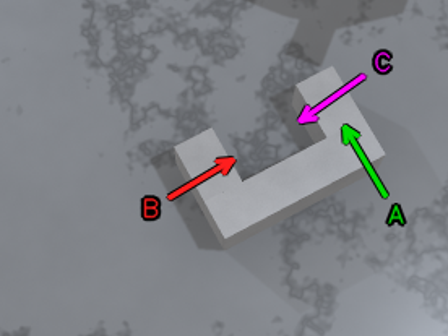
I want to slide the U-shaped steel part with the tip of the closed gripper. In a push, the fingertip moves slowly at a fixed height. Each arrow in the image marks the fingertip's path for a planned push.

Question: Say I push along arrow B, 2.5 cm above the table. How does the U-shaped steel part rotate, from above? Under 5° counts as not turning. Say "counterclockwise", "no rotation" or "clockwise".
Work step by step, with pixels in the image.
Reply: The push goes from (169, 197) to (232, 160).
In the image, it goes mostly right.
The center of mass is at (282, 167). Projected to the push's height, it's at (283, 163).
The push's line passes above the center of mass.
Pushing right, above the center of mass, turns it clockwise.
Answer: clockwise
